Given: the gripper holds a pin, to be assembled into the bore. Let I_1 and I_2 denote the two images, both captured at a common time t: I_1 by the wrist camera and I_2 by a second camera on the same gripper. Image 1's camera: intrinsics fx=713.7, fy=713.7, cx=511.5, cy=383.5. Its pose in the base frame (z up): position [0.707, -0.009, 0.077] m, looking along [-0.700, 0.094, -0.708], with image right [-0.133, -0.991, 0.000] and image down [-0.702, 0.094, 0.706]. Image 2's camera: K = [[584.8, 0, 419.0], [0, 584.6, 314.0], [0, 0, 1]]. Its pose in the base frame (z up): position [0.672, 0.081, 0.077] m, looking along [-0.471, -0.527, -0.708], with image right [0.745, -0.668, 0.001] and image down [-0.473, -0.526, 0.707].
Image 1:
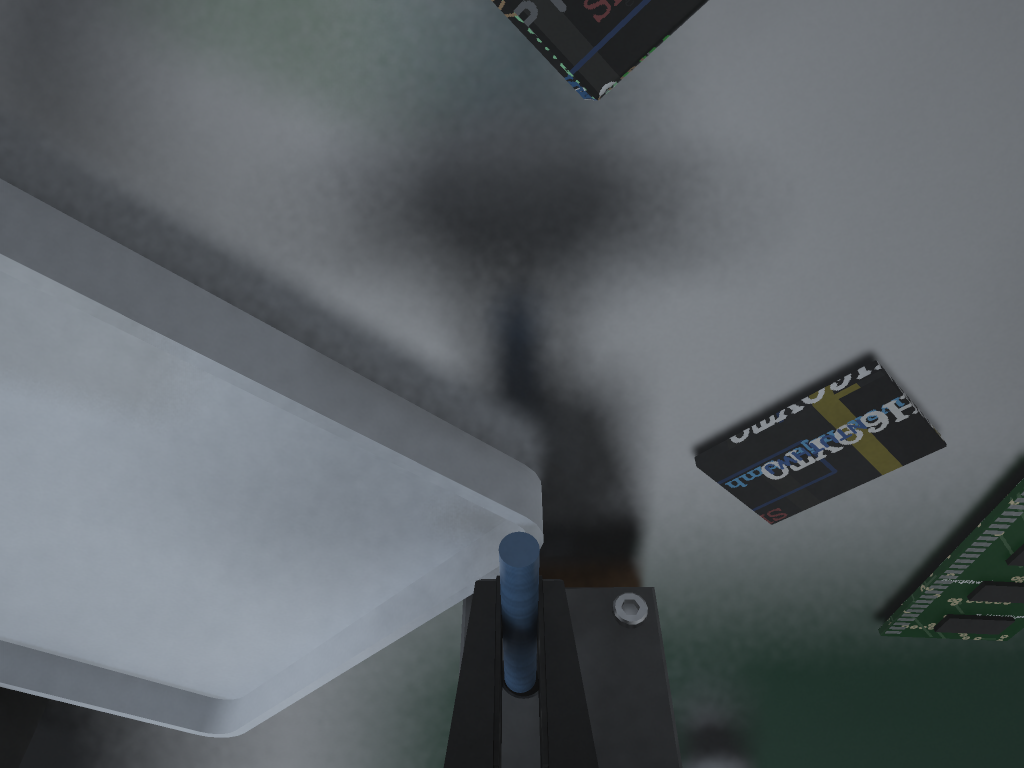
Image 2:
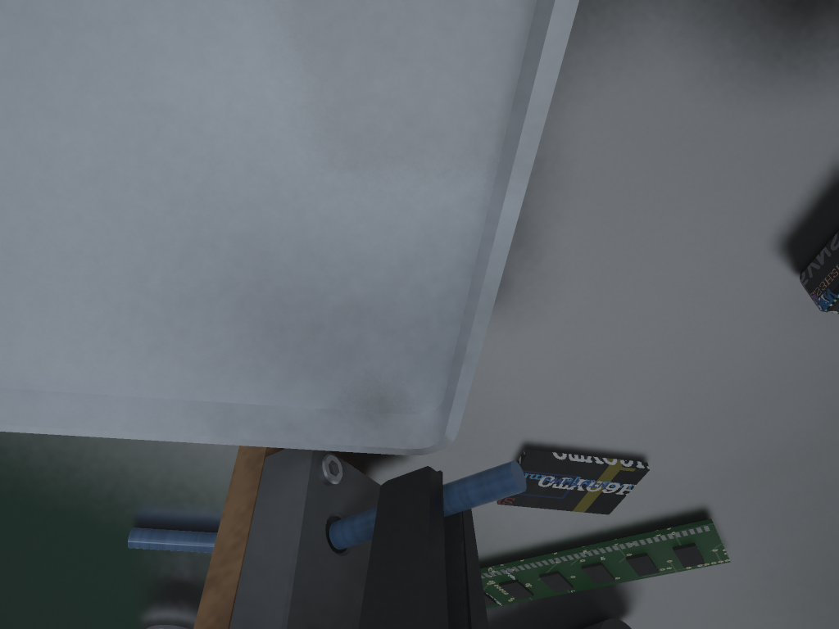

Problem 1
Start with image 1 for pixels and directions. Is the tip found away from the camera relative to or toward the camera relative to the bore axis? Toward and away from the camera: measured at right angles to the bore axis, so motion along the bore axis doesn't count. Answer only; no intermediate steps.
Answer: toward
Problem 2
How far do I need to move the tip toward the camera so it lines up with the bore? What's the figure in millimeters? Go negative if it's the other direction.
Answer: -0.6
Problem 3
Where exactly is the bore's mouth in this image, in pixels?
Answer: (523, 673)
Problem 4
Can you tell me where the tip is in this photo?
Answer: (520, 676)
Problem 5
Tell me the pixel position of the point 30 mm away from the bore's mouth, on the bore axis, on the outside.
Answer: (523, 586)
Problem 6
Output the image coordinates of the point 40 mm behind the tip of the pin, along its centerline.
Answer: (519, 553)
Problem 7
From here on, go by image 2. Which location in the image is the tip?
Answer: (338, 535)
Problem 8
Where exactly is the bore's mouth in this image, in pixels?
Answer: (339, 533)
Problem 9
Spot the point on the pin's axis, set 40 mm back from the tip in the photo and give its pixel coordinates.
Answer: (513, 477)
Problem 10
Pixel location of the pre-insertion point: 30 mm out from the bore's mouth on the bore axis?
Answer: (465, 491)
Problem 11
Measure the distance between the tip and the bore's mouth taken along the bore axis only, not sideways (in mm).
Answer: 0.2 mm
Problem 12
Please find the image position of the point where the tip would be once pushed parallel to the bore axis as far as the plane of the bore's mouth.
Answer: (337, 535)
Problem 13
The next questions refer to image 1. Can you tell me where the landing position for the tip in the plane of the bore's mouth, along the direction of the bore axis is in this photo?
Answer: (520, 677)
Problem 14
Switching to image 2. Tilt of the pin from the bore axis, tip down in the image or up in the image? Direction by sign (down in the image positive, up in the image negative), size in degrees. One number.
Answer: 0
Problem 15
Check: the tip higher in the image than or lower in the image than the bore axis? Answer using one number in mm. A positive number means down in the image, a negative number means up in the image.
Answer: 0.3
